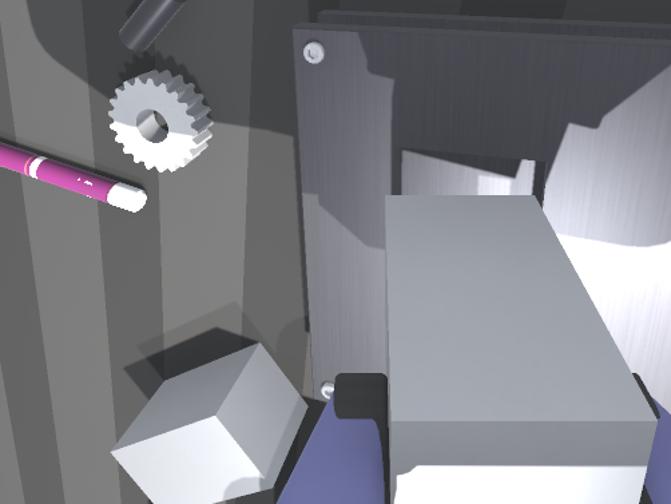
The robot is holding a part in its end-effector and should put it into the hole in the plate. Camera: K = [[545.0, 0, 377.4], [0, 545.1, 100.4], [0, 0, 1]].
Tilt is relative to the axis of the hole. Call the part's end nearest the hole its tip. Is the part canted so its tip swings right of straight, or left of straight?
Left

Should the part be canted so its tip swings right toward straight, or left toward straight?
Right

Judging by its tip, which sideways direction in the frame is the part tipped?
Left

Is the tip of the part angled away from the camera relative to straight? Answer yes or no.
yes

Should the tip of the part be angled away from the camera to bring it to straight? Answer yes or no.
no

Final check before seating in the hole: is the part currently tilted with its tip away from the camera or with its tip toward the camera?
It is tilted with its tip 2° away from the camera.
